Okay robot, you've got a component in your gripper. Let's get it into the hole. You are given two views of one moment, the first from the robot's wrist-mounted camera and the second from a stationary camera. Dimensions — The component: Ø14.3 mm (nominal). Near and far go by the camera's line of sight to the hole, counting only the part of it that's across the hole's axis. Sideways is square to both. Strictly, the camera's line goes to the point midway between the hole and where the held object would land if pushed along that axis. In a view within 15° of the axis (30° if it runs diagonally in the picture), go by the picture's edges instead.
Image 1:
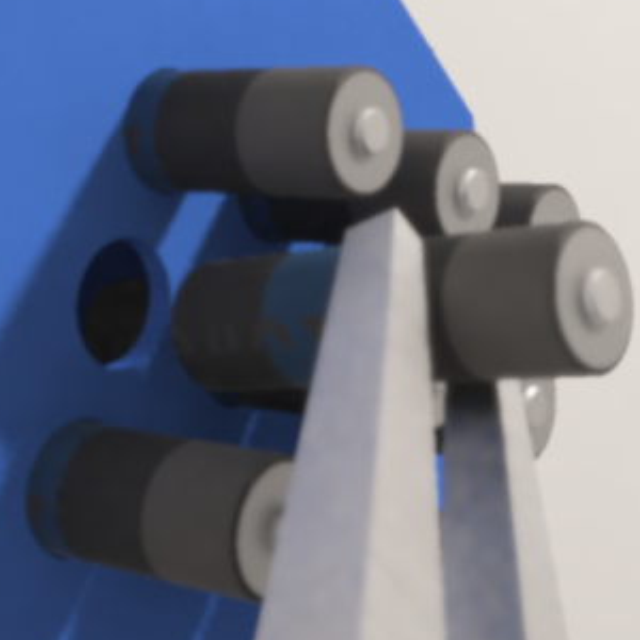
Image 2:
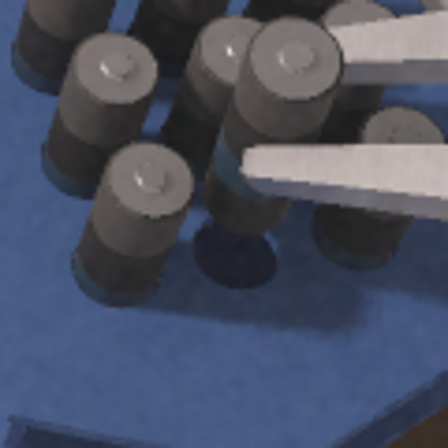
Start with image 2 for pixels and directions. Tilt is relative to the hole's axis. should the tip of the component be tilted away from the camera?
no
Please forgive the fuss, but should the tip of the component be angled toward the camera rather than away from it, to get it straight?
Yes
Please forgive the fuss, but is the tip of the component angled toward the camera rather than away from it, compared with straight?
No
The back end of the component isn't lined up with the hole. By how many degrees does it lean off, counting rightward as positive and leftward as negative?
-2°
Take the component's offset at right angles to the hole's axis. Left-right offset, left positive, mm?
2.2 mm
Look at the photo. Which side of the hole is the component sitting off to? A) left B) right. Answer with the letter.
A
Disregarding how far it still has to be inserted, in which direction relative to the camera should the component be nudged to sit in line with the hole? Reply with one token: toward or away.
toward
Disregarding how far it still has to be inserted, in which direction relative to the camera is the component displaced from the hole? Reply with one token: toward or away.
away
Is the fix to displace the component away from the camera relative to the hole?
No
